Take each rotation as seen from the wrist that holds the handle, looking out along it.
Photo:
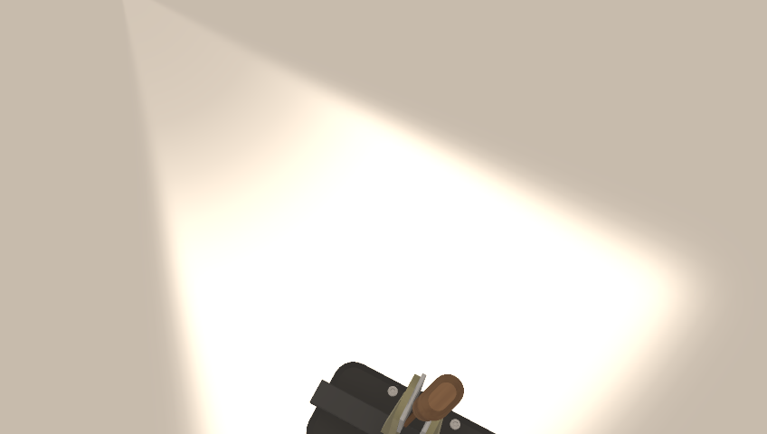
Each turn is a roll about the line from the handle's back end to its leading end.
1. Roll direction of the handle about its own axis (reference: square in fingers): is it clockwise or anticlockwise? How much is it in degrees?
anticlockwise, 19 deg

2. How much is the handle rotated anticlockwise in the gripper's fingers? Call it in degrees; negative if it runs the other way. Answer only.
19

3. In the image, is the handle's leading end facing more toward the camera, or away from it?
toward
